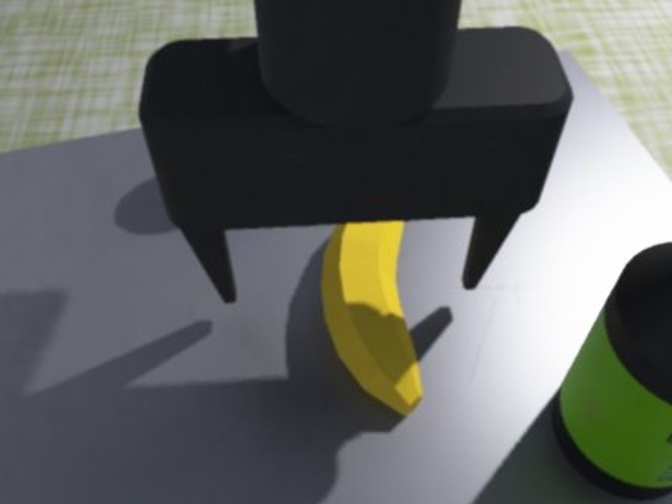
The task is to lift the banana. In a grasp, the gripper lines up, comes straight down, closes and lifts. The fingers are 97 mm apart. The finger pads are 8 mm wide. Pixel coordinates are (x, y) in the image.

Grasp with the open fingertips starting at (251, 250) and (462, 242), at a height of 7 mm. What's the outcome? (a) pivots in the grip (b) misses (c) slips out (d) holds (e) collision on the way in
d
